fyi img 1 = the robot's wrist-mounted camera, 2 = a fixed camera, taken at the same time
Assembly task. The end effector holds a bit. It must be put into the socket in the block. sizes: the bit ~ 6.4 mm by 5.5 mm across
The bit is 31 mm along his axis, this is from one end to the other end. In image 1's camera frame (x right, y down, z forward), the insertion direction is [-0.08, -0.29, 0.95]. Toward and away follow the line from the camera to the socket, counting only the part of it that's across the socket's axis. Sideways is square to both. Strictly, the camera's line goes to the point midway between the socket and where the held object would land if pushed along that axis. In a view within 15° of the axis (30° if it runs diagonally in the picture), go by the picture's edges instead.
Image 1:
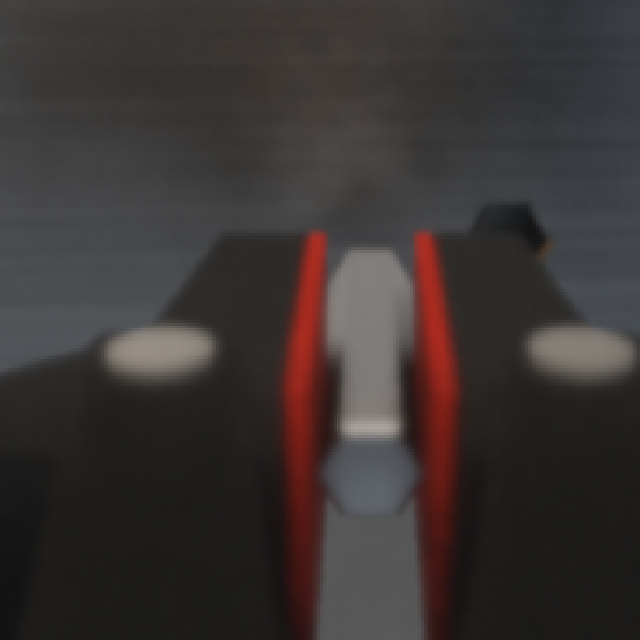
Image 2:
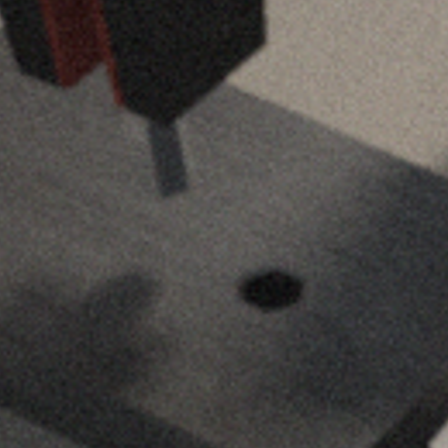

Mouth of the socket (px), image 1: (508, 242)
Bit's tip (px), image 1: (370, 282)
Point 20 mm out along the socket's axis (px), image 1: (560, 329)
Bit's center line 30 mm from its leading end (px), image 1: (370, 462)
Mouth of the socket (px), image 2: (271, 287)
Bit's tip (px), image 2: (167, 183)
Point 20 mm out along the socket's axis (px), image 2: (254, 143)
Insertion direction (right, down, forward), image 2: [-0.07, 0.66, 0.75]
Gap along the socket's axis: 8.9 mm
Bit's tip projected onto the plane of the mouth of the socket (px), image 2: (176, 246)
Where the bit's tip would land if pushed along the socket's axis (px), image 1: (362, 247)

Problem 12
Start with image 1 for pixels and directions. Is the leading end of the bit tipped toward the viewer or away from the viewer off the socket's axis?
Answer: Away

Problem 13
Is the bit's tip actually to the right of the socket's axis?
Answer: No

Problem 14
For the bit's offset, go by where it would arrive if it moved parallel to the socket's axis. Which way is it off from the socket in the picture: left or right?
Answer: Left

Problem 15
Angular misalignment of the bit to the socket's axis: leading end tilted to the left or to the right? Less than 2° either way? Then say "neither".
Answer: Right

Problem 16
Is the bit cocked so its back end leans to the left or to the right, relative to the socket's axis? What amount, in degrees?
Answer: Left, 4°

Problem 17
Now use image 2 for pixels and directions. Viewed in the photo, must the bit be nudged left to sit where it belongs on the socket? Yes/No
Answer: No

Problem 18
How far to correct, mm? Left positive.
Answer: -9.5 mm
